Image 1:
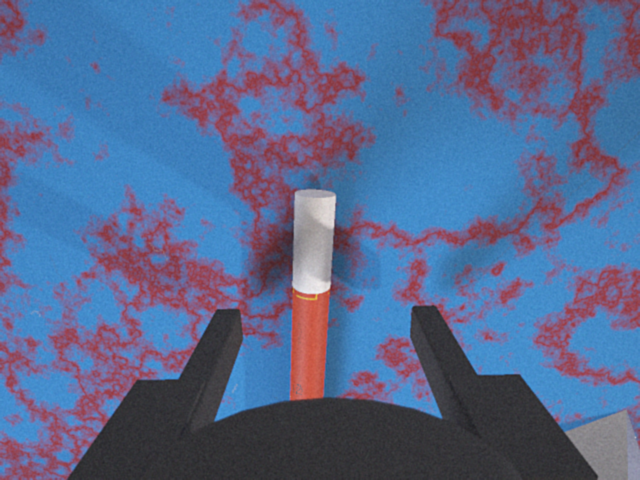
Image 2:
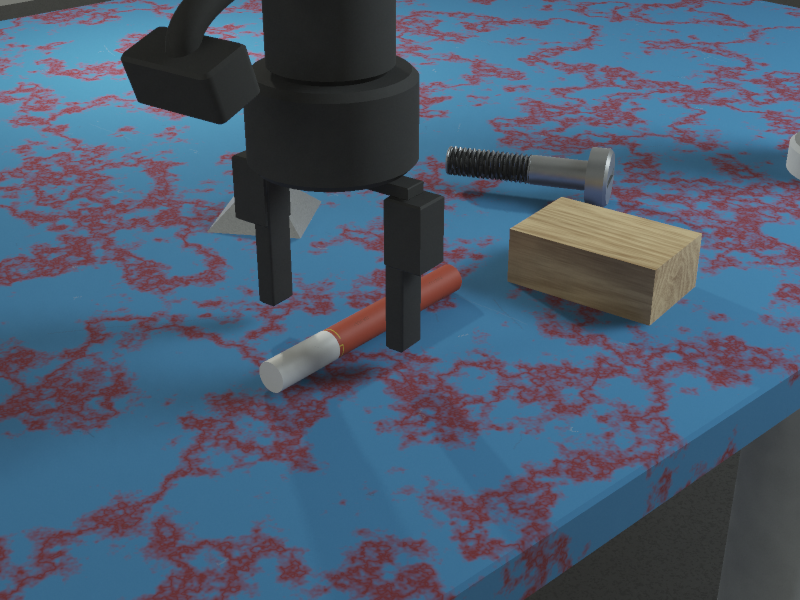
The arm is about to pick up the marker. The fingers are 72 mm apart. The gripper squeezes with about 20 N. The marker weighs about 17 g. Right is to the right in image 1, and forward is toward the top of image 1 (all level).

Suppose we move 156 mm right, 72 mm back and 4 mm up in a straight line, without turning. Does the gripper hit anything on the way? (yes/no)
yes
